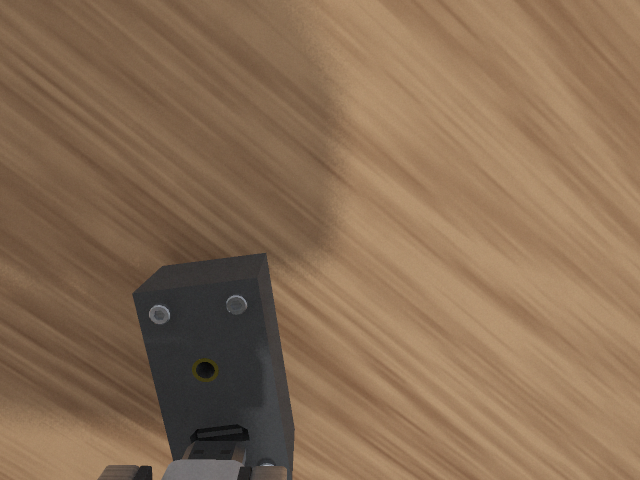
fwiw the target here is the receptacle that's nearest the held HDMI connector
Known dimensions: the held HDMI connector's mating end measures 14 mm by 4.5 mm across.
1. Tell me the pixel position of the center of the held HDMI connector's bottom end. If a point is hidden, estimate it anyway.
(216, 448)
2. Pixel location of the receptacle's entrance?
(219, 435)
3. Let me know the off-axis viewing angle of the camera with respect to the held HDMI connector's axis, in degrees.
37
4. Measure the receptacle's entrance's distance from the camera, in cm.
12.1 cm
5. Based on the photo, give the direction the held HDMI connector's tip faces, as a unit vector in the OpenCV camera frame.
[0.00, -0.18, 0.98]
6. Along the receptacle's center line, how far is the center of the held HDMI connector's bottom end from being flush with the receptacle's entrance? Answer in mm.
3.8 mm
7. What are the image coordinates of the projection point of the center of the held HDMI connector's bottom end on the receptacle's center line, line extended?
(215, 445)
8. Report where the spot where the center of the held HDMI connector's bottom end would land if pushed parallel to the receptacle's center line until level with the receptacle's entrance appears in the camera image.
(219, 437)
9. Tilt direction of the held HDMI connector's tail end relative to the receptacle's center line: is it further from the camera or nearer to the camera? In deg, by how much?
3 degrees nearer
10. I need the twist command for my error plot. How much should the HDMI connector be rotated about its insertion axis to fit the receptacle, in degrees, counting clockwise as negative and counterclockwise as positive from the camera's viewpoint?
8°
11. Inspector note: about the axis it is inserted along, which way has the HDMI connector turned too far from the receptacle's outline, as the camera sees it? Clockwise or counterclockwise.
clockwise
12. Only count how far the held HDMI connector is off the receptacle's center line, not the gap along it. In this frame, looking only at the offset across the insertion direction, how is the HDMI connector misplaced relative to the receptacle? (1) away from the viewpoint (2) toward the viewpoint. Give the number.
1
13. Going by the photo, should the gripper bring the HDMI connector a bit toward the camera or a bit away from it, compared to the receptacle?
A bit toward the camera, 0.7 mm.
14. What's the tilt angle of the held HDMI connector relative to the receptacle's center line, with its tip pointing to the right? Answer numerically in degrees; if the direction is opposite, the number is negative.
+2
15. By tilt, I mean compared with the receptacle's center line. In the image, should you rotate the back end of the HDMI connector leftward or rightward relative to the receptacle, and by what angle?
Rightward, 2°
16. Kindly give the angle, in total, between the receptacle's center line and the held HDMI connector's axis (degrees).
4
